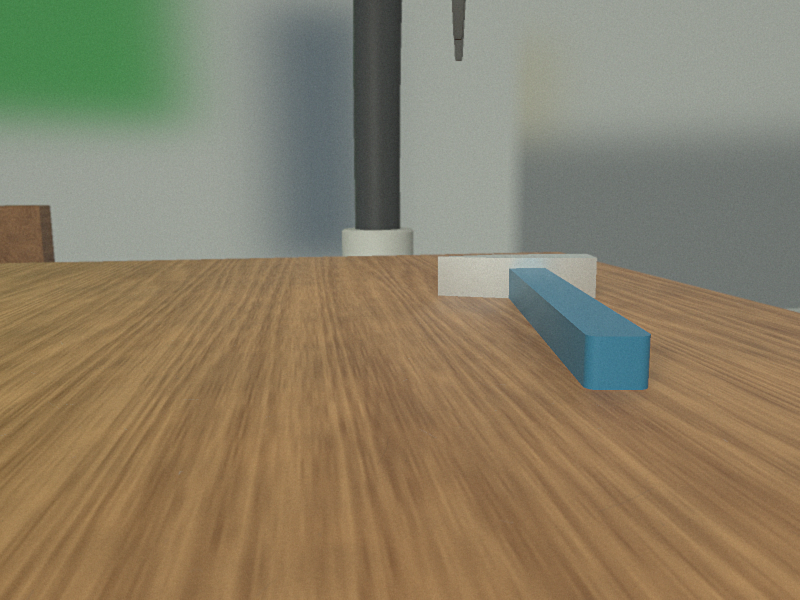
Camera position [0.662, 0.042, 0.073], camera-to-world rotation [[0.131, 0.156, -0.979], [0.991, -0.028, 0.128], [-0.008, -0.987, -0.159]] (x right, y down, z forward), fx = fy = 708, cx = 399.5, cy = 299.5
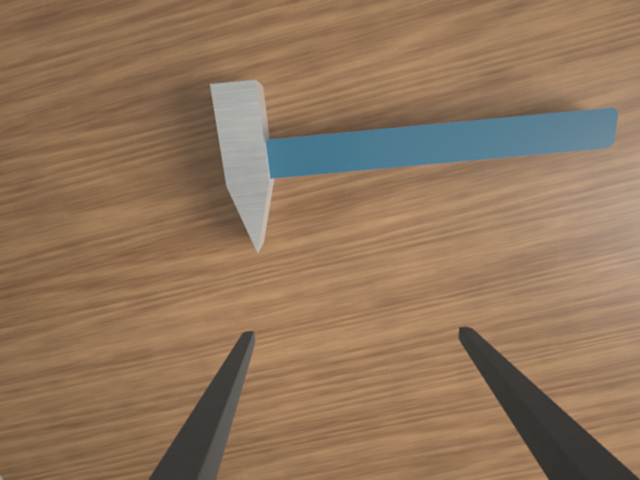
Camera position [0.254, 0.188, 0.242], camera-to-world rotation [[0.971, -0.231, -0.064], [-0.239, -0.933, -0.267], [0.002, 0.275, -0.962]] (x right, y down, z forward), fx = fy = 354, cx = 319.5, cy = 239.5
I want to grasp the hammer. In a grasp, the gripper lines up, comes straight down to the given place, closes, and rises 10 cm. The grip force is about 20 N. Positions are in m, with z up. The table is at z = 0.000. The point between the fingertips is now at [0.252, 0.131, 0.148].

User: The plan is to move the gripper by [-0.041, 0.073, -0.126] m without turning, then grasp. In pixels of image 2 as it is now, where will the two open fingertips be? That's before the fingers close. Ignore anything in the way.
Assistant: [190, 132] and [293, 129]

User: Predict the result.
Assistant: It's held firmly, and lifts cleanly.

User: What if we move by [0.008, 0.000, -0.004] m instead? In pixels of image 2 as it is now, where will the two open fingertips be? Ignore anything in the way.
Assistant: [280, 324] and [478, 320]

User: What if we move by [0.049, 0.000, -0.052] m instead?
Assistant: [385, 247] and [526, 244]

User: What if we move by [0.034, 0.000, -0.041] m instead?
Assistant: [352, 265] and [503, 262]

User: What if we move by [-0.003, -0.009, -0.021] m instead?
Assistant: [263, 328] and [430, 325]
